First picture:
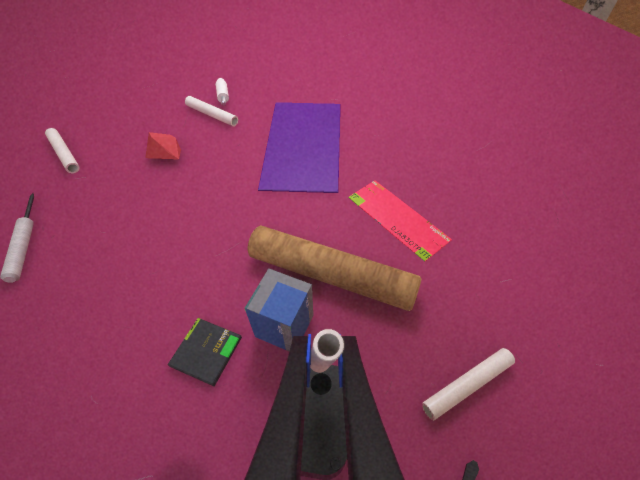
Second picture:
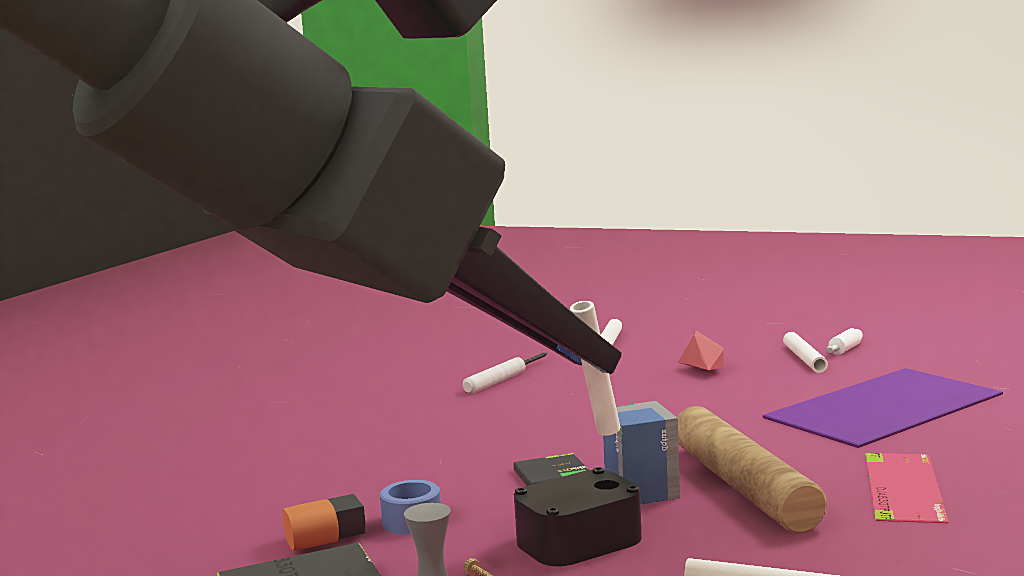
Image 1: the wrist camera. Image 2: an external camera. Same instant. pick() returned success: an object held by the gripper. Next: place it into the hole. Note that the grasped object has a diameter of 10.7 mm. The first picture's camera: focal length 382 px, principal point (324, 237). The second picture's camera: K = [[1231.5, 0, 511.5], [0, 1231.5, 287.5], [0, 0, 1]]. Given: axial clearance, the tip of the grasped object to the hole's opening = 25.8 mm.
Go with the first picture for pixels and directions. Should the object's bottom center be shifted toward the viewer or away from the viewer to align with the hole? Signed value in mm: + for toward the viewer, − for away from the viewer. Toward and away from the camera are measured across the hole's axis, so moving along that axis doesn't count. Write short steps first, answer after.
The first picture: bottom at (319, 361), hole at (321, 383)
The second picture: bottom at (608, 429), hole at (606, 484)
Let g be the gap along the axis, d the offset away from the first picture's camera, and s the offset to the right in the first picture
s ≈ -0.5 mm
In the first picture it looks 10.5 mm out along the axis: 0.28 g + 0.96 d = 10.5
In the second picture it looks 25.0 mm out along the axis: 0.93 g + 0.25 d - 0.28 s = 25.0
Solving: g = 25.8 mm, d = 3.4 mm
=> 3.4

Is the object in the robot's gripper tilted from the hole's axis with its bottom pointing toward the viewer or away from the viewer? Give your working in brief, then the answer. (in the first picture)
Bottom at (319, 361)
50 mm back along its center line: (326, 349)
If it were straight, that would be at (318, 316)
The difference has a component of 31.3 px toward the viewer
At about 2.47 px/mm, that's 31.3 / 2.47 = 12.7 mm
Its upper end leans asin(12.7 / 50) = 15° that way, so its bottom points away from the viewer
=> away

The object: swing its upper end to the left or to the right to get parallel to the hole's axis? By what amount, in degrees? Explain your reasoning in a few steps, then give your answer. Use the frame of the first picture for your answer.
Bottom at (319, 361)
50 mm back along its center line: (326, 349)
If it were straight, that would be at (318, 316)
The difference has a component of 7.0 px to the right
At about 2.61 px/mm, that's 7.0 / 2.61 = 2.7 mm
Its upper end leans asin(2.7 / 50) = 3° that way, so its bottom points to the left
=> left, 3°

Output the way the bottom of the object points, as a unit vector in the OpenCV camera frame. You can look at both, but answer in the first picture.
[-0.06, 0.39, 0.92]

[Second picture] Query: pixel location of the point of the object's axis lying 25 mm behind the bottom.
(598, 381)

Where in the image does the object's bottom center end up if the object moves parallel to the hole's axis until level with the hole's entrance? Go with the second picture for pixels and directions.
(611, 482)

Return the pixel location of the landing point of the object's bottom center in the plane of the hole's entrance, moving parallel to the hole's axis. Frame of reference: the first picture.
(319, 377)
